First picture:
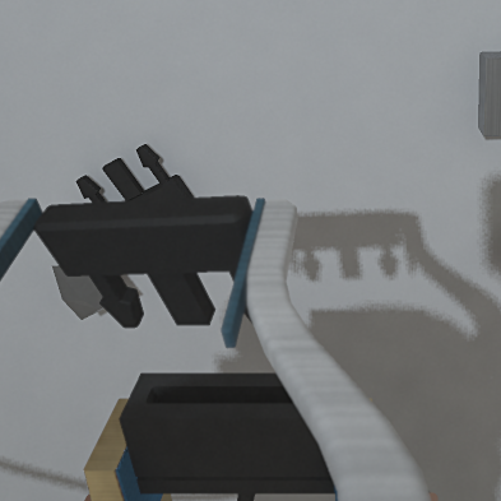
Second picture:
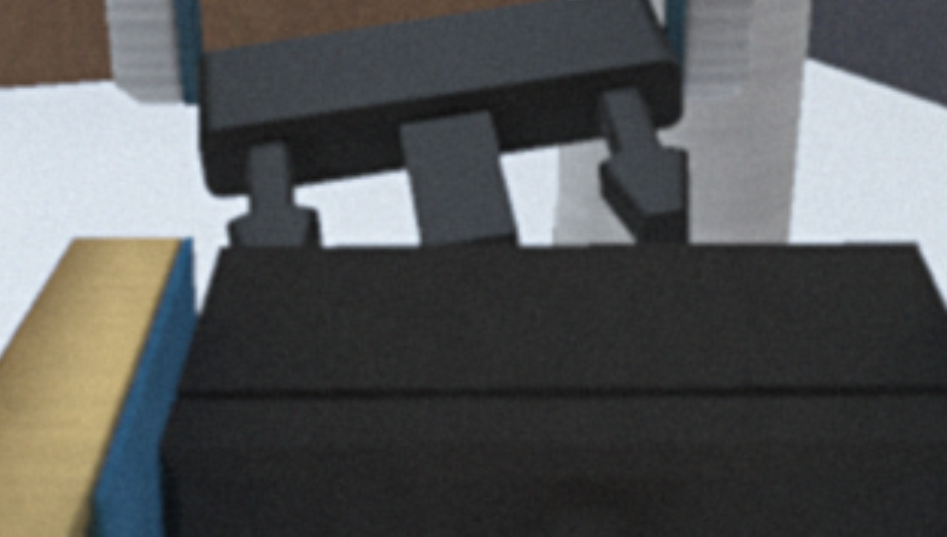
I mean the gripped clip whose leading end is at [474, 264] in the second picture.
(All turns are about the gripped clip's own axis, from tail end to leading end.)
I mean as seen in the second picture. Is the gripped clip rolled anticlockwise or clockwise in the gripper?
anticlockwise

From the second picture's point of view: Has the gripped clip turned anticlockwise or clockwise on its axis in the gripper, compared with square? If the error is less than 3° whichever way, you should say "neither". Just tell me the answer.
anticlockwise

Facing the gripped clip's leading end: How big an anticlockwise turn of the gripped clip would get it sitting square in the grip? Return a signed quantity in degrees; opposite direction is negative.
-5

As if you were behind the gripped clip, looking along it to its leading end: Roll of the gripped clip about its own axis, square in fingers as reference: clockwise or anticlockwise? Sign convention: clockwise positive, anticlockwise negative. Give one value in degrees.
5

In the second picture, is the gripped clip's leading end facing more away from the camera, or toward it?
toward
